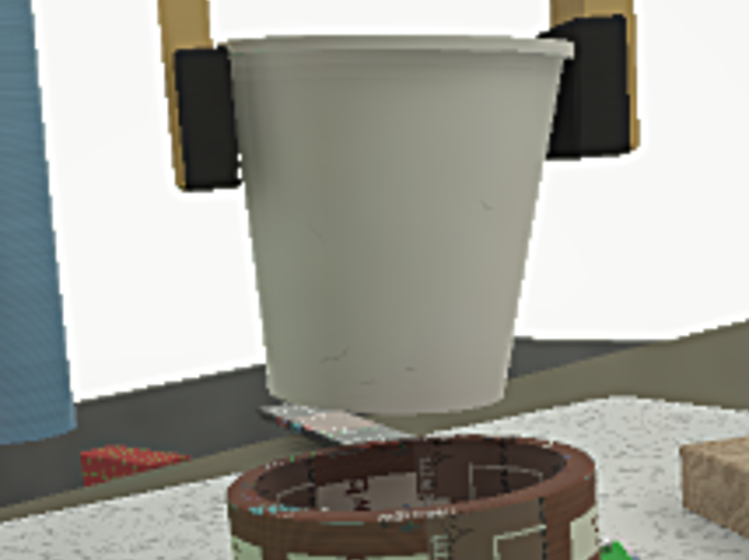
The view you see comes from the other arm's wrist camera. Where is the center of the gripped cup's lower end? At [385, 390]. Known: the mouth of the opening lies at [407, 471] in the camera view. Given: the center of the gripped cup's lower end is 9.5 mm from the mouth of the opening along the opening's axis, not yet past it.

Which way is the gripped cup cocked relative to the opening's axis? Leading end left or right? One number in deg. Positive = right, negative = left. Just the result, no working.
-6
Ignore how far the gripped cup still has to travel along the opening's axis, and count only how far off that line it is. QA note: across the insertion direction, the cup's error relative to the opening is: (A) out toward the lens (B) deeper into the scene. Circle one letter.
B
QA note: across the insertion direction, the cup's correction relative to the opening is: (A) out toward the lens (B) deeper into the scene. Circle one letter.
A
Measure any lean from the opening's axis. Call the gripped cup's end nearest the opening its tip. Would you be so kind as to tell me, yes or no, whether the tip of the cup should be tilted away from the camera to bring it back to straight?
No
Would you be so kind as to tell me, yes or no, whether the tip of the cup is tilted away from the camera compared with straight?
Yes
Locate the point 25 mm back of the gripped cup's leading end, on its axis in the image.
[389, 231]
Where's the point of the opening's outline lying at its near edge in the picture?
[411, 508]
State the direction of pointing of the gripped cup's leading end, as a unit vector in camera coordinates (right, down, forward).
[-0.01, 0.98, 0.22]
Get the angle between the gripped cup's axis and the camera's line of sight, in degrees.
79
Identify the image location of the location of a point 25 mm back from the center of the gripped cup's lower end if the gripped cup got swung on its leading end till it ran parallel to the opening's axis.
[371, 231]
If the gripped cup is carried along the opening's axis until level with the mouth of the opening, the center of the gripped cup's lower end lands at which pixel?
[390, 448]
